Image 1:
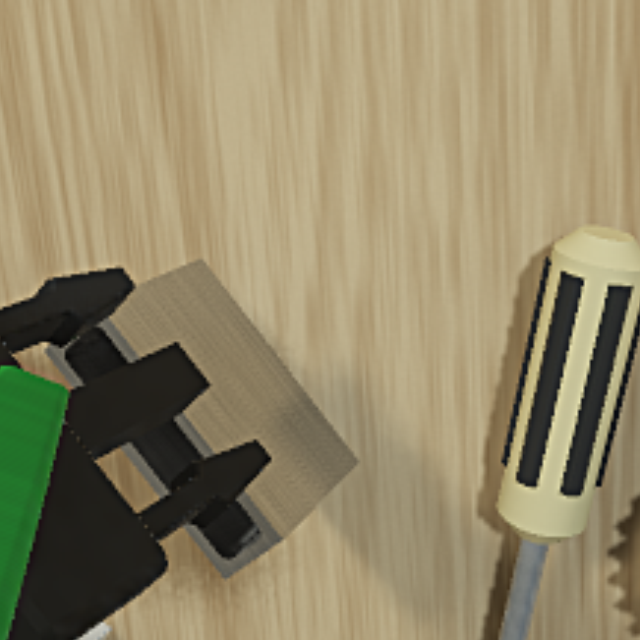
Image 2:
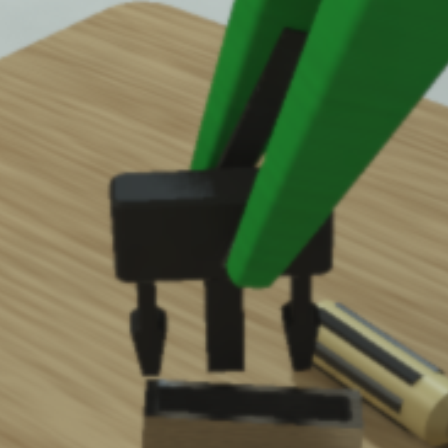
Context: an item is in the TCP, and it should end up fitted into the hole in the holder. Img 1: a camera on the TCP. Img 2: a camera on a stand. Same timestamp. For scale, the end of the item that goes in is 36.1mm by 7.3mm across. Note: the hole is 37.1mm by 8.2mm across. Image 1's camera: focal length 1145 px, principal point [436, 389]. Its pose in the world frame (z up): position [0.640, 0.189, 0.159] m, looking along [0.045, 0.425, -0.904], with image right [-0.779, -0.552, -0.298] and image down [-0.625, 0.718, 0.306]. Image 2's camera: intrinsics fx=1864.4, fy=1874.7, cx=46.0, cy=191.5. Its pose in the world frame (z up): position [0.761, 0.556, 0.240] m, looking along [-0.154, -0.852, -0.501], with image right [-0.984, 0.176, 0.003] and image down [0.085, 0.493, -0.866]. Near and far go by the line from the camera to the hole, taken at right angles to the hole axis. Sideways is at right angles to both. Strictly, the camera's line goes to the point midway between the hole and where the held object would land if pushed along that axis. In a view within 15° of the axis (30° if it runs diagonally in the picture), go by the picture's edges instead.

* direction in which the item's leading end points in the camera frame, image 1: [0.44, -0.32, 0.84]
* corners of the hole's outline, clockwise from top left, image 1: [60, 354], [96, 321], [265, 535], [225, 563]
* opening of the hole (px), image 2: [252, 403]

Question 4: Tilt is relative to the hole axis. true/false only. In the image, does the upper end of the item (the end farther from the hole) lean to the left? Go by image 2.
true

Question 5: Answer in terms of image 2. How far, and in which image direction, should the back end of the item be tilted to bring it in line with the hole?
4° to the right
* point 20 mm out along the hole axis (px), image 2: [259, 314]
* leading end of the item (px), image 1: [181, 376]

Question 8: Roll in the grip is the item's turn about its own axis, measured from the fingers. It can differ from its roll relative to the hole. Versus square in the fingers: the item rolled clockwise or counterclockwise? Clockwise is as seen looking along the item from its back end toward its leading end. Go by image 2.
clockwise

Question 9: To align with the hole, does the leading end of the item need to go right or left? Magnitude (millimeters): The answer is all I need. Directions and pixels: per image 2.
5.7 mm right

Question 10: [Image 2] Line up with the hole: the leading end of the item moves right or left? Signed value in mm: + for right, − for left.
5.7
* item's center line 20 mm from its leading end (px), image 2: [223, 282]
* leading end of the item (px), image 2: [225, 361]
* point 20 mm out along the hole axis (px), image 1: [78, 501]

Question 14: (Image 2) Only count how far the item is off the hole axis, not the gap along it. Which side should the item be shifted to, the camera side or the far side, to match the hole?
The camera side, 10.5 mm.

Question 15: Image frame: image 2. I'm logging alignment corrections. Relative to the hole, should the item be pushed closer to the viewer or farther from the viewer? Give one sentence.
It should be pushed closer to the viewer.
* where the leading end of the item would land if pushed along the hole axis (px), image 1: [188, 372]
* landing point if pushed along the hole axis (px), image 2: [224, 368]
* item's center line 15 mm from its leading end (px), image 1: [104, 415]
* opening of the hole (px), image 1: [162, 444]

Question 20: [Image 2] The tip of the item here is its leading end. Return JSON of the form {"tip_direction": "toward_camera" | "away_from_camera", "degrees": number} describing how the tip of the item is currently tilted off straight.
{"tip_direction": "away_from_camera", "degrees": 8}

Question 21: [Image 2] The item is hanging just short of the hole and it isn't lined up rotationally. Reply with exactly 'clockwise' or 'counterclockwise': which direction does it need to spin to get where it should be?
clockwise

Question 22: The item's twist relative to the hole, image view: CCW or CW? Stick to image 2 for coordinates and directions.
CCW
